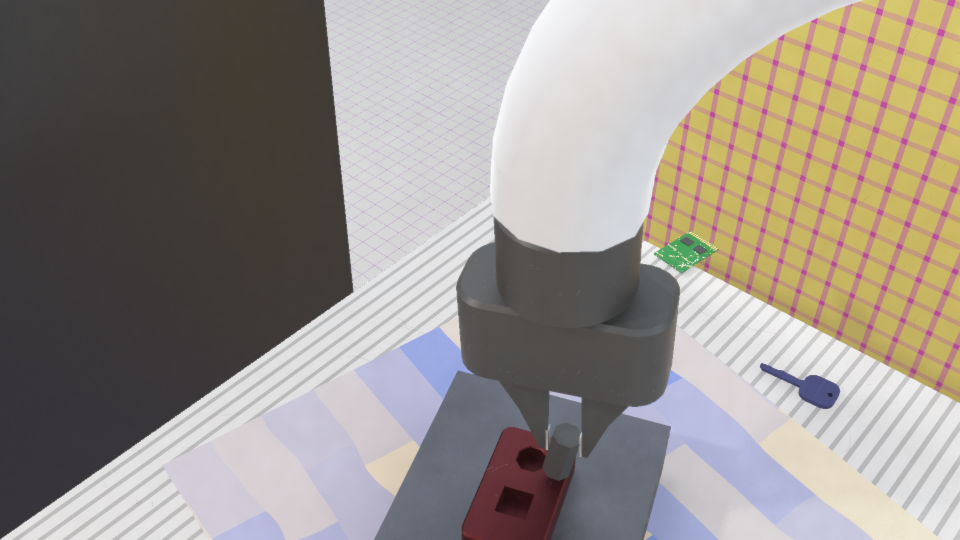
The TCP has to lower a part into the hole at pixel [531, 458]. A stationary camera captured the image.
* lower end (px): [556, 468]
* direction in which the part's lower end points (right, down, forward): [-0.14, 0.71, 0.69]
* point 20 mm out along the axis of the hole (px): [532, 437]
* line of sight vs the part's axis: 36.8°
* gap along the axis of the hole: 5.7 mm
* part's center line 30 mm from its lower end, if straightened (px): [559, 435]
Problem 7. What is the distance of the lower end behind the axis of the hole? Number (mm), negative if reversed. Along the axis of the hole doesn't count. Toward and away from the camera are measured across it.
-9.6
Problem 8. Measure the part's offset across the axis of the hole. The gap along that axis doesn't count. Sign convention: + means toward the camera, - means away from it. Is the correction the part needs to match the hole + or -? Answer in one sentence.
The correction is -.
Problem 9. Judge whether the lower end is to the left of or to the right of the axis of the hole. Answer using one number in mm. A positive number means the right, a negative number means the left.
15.3
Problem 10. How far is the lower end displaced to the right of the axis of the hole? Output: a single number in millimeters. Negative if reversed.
15.3
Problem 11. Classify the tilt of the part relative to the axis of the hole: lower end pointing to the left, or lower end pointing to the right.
left
